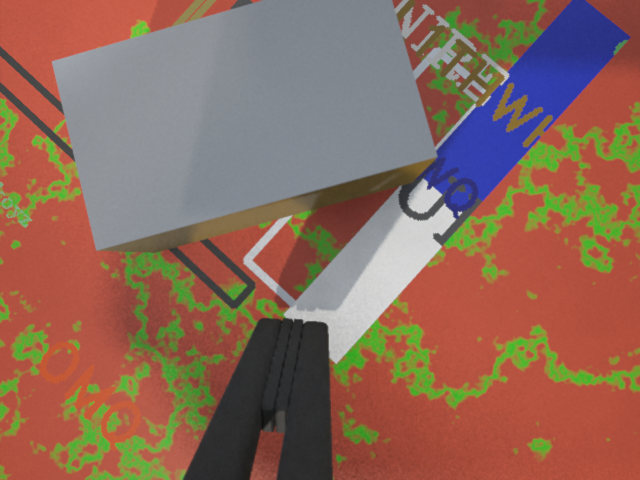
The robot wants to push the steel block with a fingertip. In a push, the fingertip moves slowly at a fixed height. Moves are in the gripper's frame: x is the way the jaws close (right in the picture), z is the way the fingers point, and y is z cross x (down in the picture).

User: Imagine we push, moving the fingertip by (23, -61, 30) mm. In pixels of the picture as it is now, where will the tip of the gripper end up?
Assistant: (399, 69)

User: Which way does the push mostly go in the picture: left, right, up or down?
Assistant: up

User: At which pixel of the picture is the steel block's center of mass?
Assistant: (253, 129)

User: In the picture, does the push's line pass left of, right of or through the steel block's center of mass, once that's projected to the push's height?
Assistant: Right of it

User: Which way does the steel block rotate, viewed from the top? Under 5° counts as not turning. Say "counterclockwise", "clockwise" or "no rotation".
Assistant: counterclockwise
